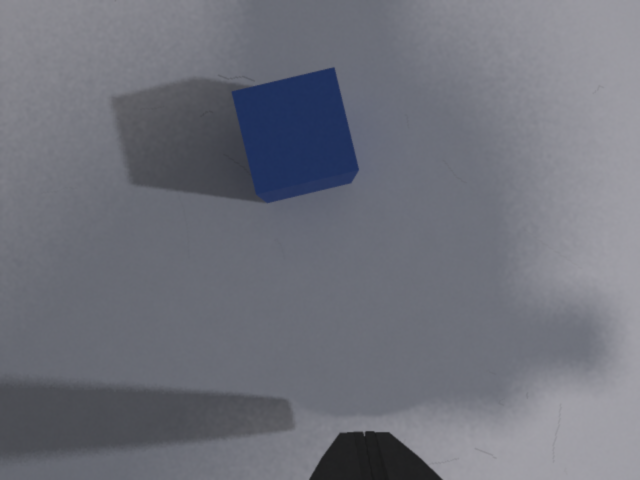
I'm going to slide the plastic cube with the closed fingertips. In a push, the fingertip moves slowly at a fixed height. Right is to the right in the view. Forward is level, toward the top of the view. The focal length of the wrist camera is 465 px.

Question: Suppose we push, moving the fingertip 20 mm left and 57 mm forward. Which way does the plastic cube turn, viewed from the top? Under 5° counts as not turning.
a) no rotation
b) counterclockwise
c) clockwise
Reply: c

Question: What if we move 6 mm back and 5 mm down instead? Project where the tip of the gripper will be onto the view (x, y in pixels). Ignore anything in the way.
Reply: (361, 464)

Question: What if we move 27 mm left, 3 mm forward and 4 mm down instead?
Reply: (240, 424)
